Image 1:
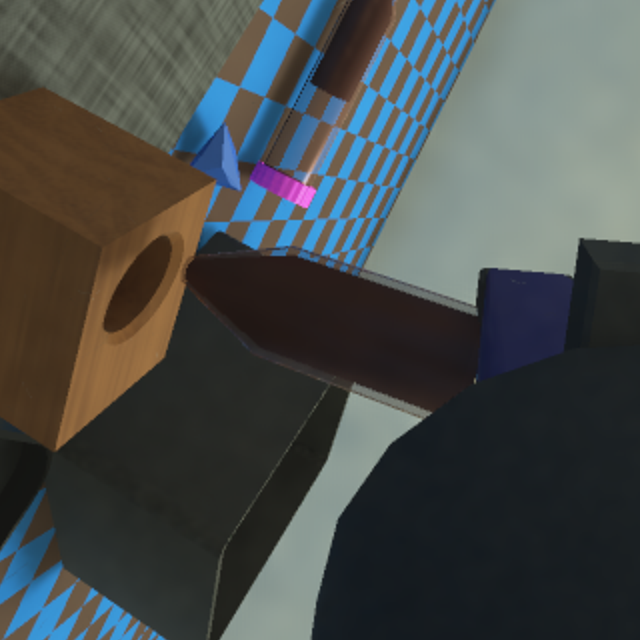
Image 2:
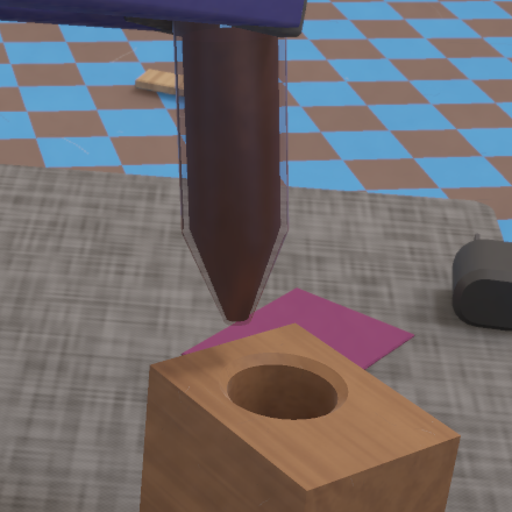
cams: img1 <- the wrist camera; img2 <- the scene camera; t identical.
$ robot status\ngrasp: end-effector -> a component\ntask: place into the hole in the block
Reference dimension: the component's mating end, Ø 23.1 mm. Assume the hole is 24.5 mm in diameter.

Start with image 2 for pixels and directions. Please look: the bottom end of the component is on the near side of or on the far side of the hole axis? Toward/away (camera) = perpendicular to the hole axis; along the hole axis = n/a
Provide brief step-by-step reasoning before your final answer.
Image 2: tip at (237, 321), hole at (283, 384)
Image 1: tip at (188, 269), hole at (145, 288)
Let g be the gap along the axis, d the offset away from image 2's camera, and s the offset to the right in image 2
s ≈ -11.6 mm
In image 2 it looks 12.6 mm out along the axis: 0.86 g + 0.51 d + 0.01 s = 12.6
In image 1 it looks -7.6 mm across the axis (down is positive): -1.0 d + 0.01 s = -7.6
Solving: g = 10.3 mm, d = 7.5 mm
=> Far side
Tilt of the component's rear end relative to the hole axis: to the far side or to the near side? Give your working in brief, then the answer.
If it were straight, the component would be seen about 62° from end-on
It's seen about 71° from end-on
Its rear end leans 71 - 62 = 9° to the far side, so its tip points to the near side
=> Far side
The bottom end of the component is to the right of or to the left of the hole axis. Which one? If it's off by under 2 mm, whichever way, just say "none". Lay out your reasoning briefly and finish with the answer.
Tip at (237, 321), hole at (283, 384)
Gap along the axis ≈ 10.4 mm
Pushed straight in, it lands at (233, 362)
Its miss has a component of 52.4 px left
Scale that way ≈ 4.53 px/mm
Offset = 52.4 / 4.53 = 11.6 mm
=> Left
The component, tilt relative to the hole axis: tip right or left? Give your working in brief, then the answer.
Tip at (237, 321)
50 mm back along its center line: (231, 92)
If it were straight, that would be at (260, 103)
The difference has a component of 31.3 px left
At about 4.9 px/mm, that's 31.3 / 4.9 = 6.4 mm
Its rear end leans asin(6.4 / 50) = 7° that way, so its tip points right
=> Right
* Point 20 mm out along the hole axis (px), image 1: (220, 331)
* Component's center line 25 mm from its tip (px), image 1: (295, 307)
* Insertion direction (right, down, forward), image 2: [-0.04, 0.84, 0.54]
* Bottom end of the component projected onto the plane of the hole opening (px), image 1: (147, 246)
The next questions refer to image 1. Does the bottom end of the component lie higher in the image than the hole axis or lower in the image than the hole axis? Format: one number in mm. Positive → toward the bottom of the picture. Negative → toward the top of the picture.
-7.9
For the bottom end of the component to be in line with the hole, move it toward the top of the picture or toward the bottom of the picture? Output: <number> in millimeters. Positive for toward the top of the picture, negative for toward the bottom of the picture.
-7.9
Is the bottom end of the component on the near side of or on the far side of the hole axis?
Near side
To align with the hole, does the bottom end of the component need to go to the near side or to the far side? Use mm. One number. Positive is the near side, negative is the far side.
-11.3
